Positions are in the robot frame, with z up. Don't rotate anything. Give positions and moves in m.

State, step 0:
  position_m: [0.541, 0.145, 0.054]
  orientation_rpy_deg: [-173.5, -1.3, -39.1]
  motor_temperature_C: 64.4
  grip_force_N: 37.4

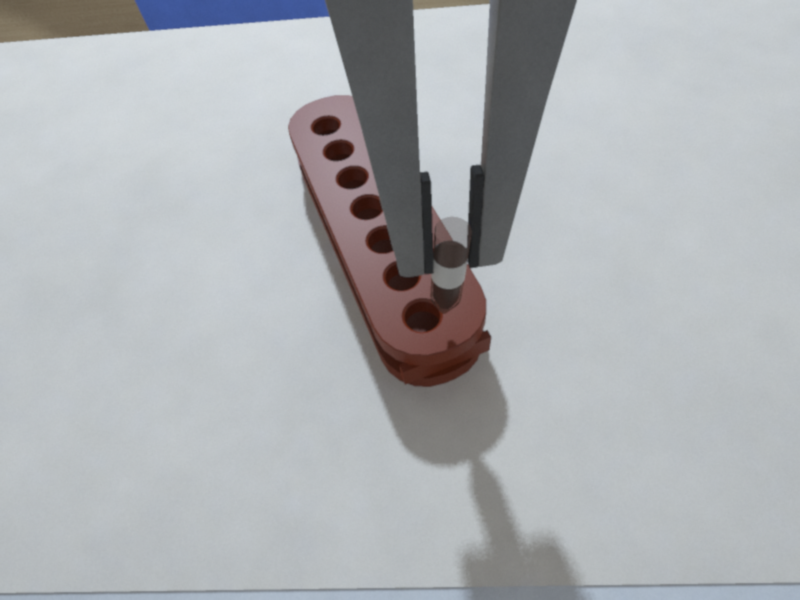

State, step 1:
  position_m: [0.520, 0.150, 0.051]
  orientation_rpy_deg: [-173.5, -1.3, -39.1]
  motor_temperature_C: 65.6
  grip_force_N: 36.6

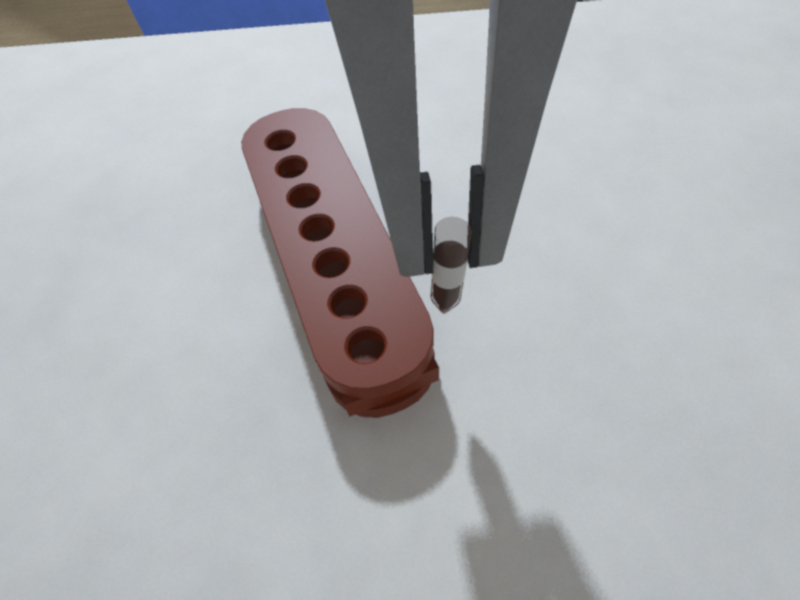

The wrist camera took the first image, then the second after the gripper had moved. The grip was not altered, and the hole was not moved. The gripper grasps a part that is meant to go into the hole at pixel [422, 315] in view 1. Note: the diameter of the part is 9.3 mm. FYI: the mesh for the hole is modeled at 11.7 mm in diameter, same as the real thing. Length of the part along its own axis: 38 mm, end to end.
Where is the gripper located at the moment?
[0.520, 0.150, 0.051]
